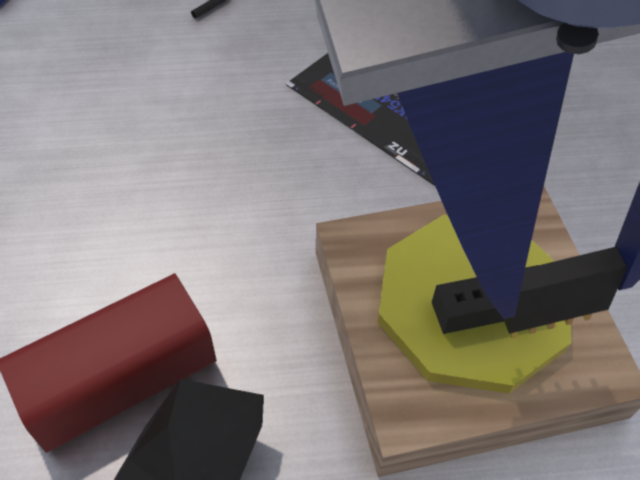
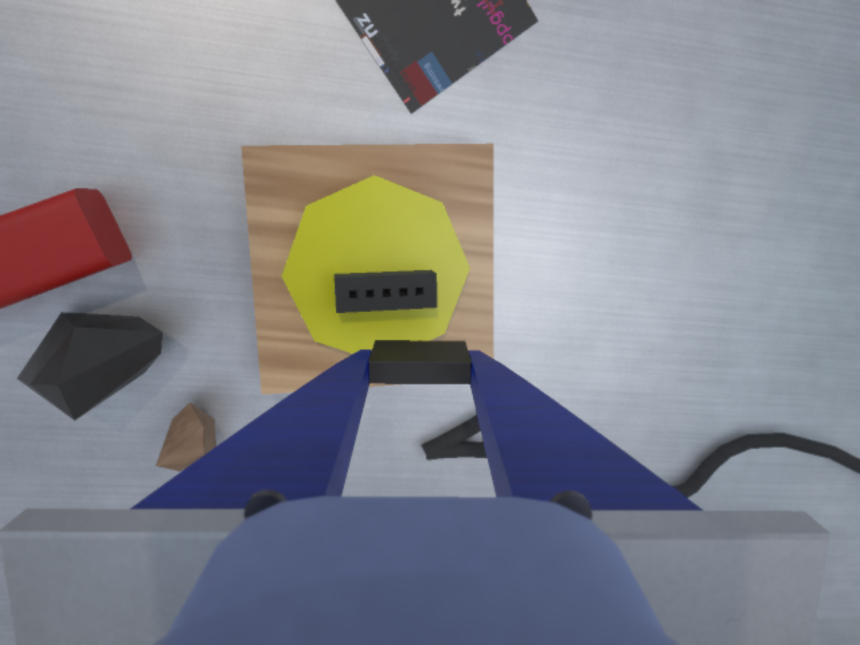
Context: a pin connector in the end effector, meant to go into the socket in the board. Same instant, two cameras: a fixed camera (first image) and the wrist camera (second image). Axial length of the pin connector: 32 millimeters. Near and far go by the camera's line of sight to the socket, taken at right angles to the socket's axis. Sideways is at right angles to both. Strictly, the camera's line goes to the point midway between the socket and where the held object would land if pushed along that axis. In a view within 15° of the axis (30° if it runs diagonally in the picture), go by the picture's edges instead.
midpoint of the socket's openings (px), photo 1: [494, 290]
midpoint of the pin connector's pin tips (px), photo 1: [549, 326]
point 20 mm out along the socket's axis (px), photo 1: [510, 251]
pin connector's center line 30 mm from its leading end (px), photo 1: [566, 272]
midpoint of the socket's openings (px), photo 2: [386, 293]
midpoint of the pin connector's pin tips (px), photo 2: [420, 342]
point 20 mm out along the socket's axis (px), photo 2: [394, 304]
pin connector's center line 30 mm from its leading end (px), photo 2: [419, 371]
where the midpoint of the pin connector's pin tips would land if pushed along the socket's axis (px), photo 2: [418, 340]
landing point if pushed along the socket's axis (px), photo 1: [546, 331]
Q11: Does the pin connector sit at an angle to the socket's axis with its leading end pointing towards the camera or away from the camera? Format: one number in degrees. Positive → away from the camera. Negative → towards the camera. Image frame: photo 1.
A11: 7
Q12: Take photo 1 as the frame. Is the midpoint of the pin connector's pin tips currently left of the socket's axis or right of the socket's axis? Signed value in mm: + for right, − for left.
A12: 17.4
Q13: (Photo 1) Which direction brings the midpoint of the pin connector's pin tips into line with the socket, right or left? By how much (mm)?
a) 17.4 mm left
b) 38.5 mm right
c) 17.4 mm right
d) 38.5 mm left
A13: a
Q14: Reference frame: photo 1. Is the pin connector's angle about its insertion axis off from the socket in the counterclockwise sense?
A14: No.
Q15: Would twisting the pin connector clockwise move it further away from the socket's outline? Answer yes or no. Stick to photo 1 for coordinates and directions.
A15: Yes
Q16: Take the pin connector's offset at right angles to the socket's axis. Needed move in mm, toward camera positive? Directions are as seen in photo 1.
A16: -4.8 mm
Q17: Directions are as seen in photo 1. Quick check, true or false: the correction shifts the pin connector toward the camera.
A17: False
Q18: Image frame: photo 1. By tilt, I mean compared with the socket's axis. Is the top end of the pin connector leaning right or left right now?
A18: Left
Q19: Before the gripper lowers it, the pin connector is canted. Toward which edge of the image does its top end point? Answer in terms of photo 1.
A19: Left
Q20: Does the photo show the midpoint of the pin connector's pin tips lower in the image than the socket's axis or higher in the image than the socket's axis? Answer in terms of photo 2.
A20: lower
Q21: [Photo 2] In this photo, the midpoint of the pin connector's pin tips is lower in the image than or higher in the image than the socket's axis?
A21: lower
